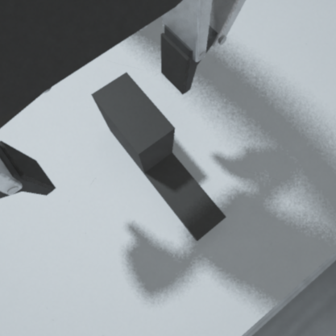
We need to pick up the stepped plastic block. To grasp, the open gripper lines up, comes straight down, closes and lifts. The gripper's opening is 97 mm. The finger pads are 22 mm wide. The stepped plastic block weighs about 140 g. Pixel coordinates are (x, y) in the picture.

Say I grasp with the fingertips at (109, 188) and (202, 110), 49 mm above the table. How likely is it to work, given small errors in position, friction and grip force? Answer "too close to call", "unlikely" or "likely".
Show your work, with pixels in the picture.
Way in: clear.
The fingers overlap it by 12 mm from their tips.
Width at the pads: 33 mm
Once gripped, the pads press on it head-on.
Weight: about 140 g
Center of mass: (146, 142), 15 mm horizontally from the middle of where it's gripped
The pads can hold that.
Answer: likely
